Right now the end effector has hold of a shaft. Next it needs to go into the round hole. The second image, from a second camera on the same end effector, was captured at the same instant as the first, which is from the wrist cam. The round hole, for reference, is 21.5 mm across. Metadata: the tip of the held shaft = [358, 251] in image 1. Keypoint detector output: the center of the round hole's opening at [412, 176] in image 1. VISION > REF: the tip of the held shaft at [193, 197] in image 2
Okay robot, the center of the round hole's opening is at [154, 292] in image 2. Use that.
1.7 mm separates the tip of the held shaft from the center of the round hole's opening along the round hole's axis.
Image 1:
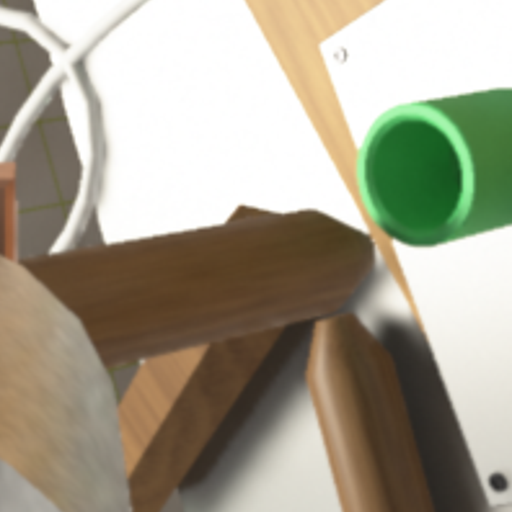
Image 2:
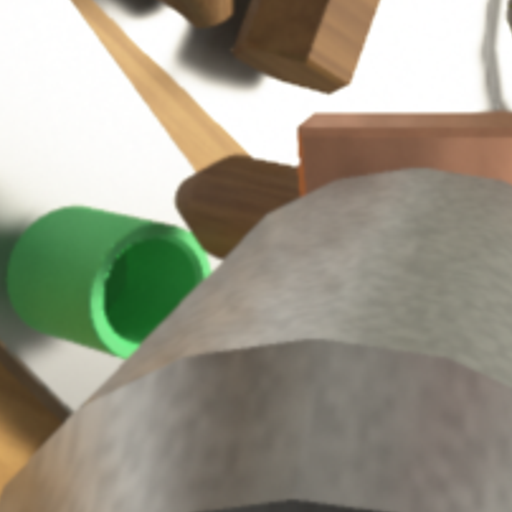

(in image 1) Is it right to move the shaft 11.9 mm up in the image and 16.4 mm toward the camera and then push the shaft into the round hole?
Yes. It's already straight, so go ahead.
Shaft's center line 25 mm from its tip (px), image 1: [266, 271]
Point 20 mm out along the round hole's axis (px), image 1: [337, 192]
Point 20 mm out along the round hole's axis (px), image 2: [220, 309]
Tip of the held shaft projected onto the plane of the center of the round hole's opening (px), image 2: [188, 196]
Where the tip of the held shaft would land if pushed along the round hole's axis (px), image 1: [364, 250]
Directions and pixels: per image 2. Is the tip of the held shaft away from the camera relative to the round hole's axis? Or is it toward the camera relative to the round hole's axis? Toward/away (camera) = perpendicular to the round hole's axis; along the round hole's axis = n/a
Away
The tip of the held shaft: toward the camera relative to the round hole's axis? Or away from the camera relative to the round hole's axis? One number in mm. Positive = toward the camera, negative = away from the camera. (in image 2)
-1.8
